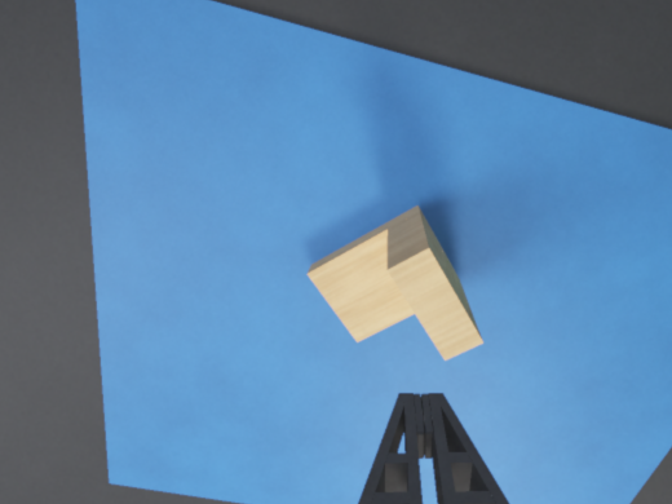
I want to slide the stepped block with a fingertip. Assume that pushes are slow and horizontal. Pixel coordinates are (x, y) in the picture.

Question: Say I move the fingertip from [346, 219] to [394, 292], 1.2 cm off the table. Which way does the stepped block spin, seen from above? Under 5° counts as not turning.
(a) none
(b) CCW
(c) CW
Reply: b
